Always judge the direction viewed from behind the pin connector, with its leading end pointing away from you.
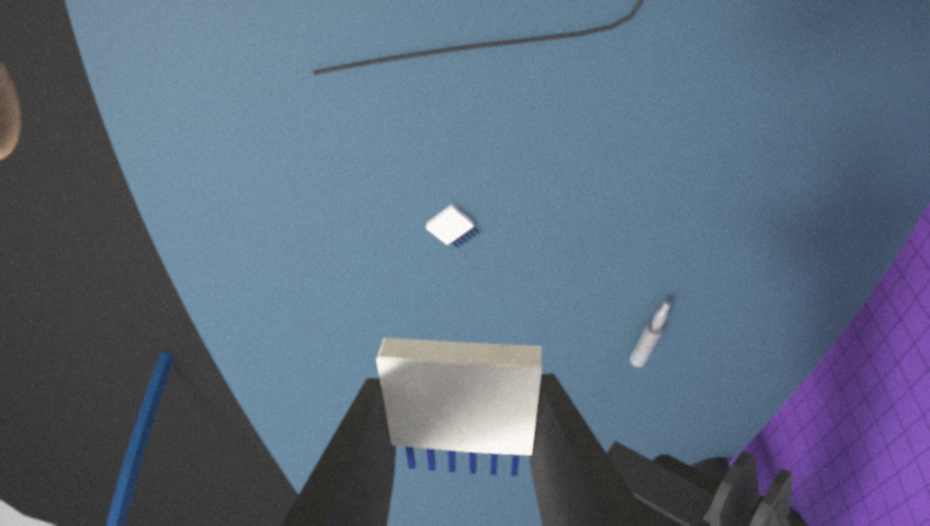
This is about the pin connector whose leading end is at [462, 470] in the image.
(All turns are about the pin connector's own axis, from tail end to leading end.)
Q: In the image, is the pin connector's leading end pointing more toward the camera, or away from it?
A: Away
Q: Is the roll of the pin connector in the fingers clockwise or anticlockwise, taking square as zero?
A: Clockwise
